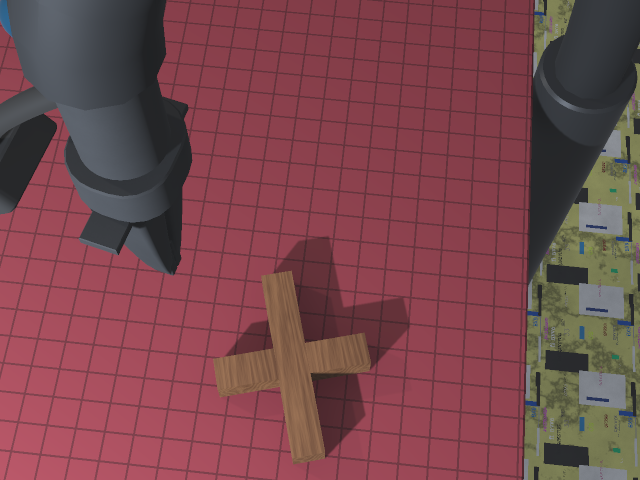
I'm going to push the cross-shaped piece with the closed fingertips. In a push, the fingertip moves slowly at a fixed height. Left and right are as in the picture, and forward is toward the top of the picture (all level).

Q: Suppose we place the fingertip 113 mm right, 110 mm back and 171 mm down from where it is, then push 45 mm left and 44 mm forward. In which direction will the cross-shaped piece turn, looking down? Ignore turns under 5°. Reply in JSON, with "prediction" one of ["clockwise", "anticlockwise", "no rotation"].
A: {"prediction": "clockwise"}
